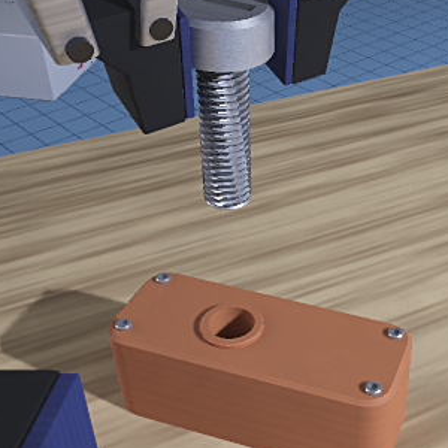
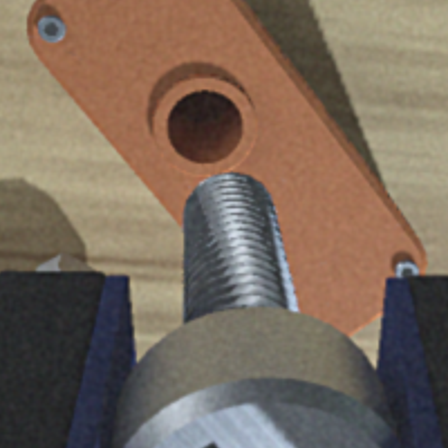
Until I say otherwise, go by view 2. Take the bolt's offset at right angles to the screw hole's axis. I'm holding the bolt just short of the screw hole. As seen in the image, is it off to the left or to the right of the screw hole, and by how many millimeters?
To the right, 2.1 mm
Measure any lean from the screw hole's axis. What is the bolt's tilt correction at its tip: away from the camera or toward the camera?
The tip needs 5° away from the camera.
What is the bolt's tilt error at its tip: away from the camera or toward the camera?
The tip is off by 5° toward the camera.
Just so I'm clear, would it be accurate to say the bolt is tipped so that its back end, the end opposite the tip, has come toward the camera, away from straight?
No
